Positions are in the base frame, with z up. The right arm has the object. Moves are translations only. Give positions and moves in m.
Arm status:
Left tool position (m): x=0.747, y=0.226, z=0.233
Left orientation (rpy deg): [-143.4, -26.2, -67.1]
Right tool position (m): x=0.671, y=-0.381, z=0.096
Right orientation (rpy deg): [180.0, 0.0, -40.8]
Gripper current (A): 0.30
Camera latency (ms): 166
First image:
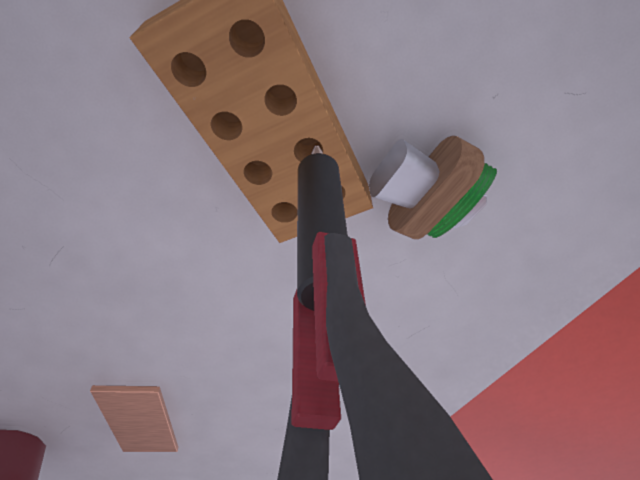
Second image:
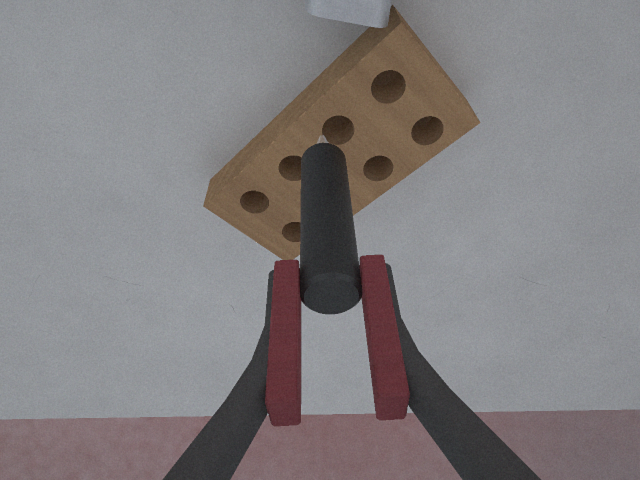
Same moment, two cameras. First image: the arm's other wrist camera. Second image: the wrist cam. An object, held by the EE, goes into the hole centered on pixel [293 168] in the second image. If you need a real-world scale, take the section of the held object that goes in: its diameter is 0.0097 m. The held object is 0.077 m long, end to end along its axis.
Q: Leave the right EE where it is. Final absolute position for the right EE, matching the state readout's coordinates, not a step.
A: x=0.671, y=-0.381, z=0.096
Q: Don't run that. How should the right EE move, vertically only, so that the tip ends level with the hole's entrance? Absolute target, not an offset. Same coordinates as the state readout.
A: x=0.671, y=-0.381, z=0.089
